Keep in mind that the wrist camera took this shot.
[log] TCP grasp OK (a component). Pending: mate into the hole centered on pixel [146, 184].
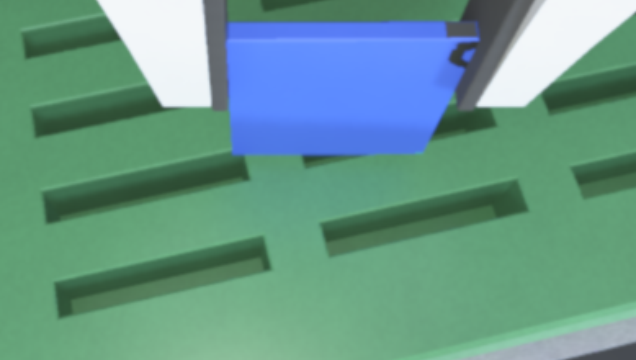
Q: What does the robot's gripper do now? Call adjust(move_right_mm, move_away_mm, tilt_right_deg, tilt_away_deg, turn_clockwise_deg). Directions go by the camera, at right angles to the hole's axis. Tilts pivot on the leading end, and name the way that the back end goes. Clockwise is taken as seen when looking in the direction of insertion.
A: adjust(-23.0, -4.1, 1, -1, -13)
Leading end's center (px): (326, 147)
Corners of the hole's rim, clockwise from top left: (41, 190), (242, 147), (250, 178), (46, 223)
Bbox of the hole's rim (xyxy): [41, 147, 250, 223]
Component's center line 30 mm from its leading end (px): (350, 40)
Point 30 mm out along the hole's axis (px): (118, 93)
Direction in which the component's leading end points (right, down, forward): [0.01, 0.46, 0.89]
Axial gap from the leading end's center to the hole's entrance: 2 mm
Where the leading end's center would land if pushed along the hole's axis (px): (324, 153)
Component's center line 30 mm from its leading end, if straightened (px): (354, 44)
